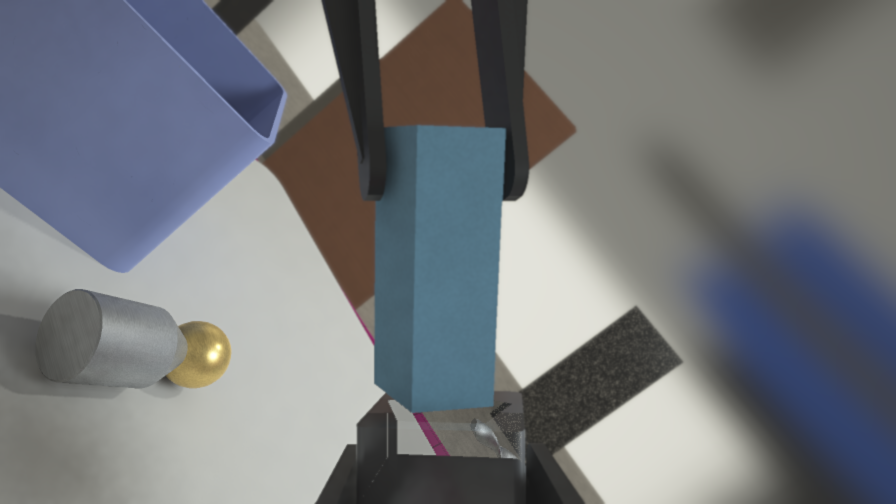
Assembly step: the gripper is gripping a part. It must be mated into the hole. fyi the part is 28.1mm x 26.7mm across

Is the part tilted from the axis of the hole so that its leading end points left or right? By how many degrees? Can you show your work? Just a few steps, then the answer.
Leading end at (438, 387)
50 mm back along its center line: (445, 162)
If it were straight, that would be at (437, 165)
The difference has a component of 7.6 px right
At about 4.59 px/mm, that's 7.6 / 4.59 = 1.7 mm
Its tail end leans asin(1.7 / 50) = 2° that way, so its leading end points left
=> Left, 2°
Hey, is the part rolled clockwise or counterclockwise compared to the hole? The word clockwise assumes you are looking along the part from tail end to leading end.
Counterclockwise
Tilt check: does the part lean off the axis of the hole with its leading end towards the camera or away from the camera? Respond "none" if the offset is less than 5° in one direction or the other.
Away
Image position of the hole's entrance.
(447, 407)
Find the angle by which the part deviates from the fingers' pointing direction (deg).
22°
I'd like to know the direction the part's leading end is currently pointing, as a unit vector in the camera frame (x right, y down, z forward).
[-0.02, 0.98, 0.17]
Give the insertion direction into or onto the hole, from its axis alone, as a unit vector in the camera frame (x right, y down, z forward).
[0.01, 1.00, -0.01]
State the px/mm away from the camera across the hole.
1.1
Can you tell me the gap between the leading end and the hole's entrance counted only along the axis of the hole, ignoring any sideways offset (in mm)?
3.9 mm
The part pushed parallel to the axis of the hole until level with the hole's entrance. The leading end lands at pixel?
(439, 404)
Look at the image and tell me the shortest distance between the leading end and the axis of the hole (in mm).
3.1 mm
